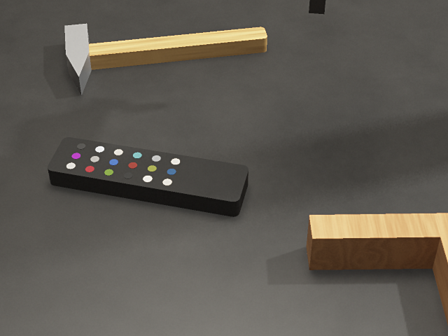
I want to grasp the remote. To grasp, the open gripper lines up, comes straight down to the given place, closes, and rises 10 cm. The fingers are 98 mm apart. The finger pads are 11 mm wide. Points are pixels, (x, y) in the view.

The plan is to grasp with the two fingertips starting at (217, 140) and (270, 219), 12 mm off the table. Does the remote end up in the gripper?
No.
